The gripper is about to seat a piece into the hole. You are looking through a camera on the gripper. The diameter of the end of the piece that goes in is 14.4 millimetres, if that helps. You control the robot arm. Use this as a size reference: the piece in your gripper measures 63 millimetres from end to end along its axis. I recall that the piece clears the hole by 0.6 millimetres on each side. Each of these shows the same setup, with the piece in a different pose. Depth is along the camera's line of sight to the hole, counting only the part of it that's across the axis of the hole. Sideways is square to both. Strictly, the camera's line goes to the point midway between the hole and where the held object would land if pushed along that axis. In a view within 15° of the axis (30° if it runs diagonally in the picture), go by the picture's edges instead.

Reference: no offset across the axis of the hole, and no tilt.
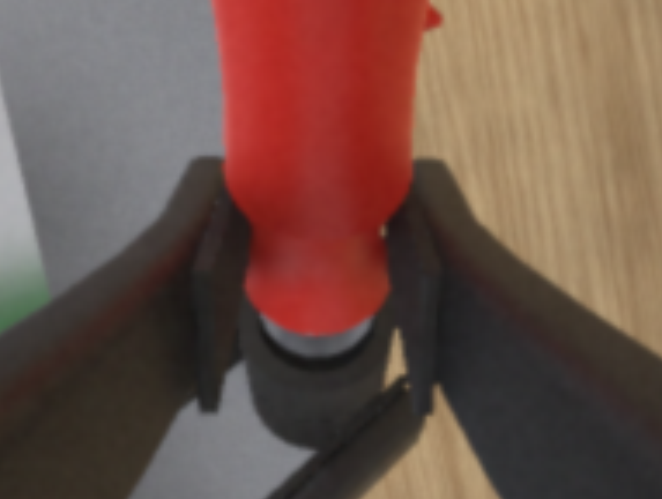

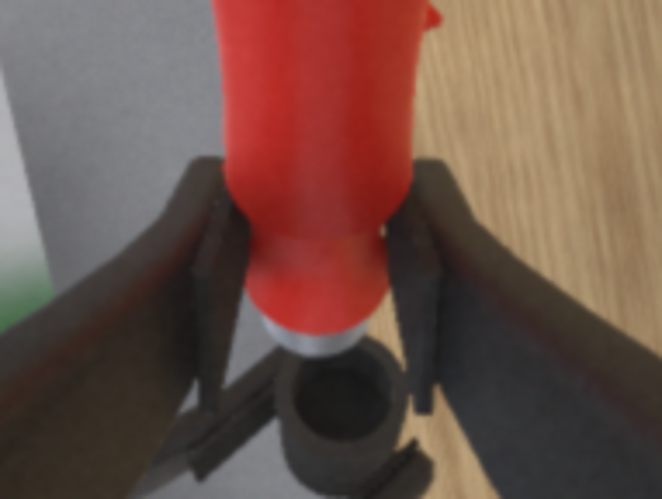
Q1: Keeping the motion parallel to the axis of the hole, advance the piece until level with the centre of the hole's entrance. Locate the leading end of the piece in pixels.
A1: (317, 381)

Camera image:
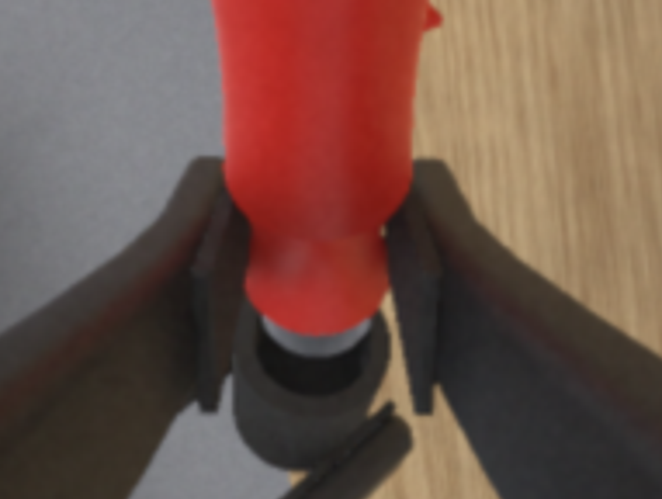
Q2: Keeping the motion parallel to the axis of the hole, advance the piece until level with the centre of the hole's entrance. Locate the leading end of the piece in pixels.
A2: (313, 320)

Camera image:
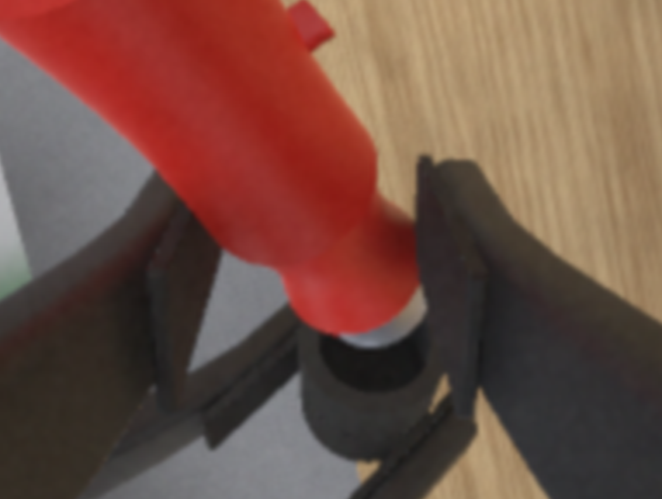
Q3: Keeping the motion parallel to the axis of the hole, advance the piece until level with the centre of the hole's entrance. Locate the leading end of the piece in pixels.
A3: (371, 325)

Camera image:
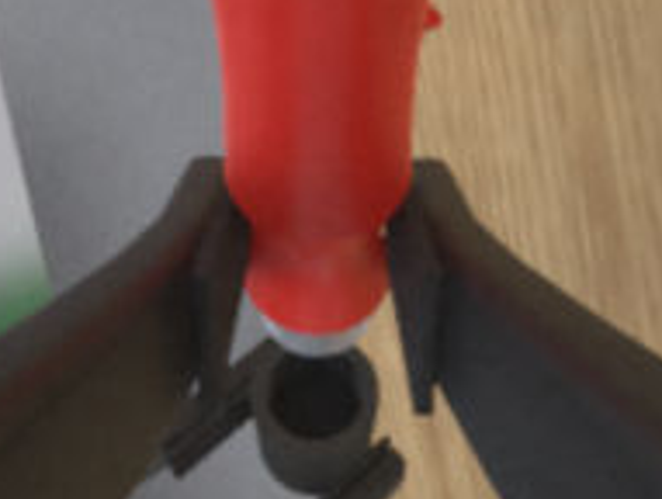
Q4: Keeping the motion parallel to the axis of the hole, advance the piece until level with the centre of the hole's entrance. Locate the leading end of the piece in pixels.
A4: (316, 388)

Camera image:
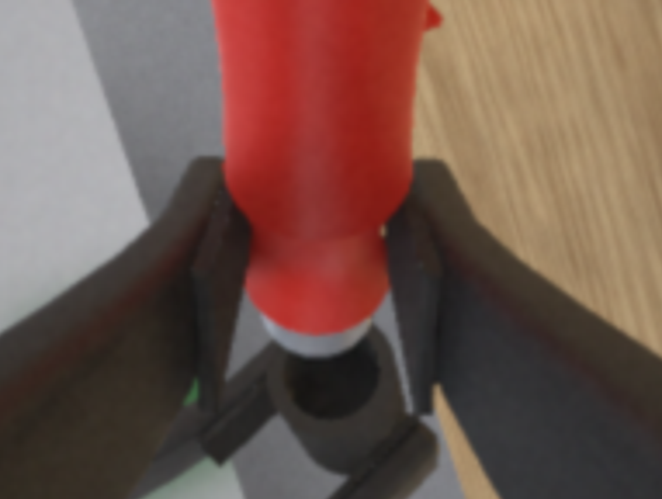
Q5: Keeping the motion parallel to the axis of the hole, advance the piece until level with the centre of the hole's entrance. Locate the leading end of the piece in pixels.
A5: (346, 379)

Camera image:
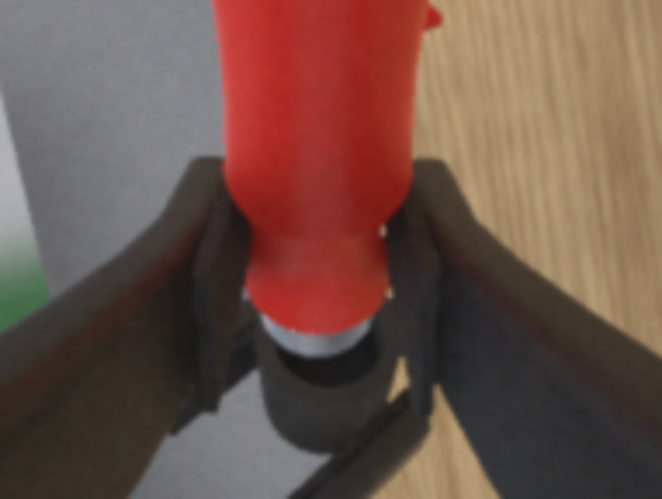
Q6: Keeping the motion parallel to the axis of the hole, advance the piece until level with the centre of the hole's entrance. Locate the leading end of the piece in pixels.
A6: (316, 336)

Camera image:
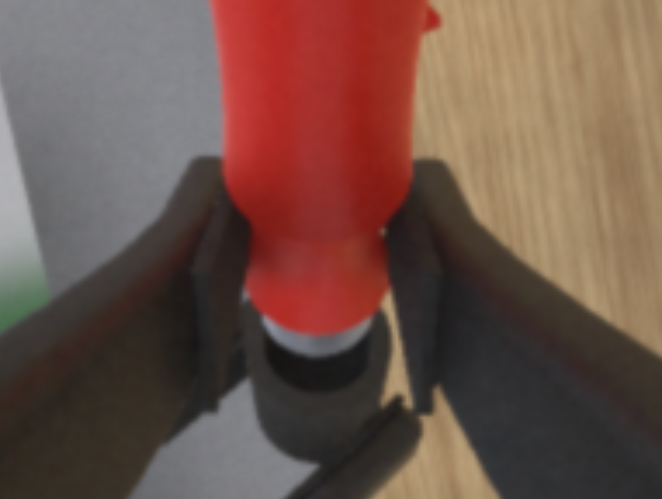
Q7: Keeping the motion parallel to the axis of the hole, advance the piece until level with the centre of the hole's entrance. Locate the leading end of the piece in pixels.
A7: (317, 338)
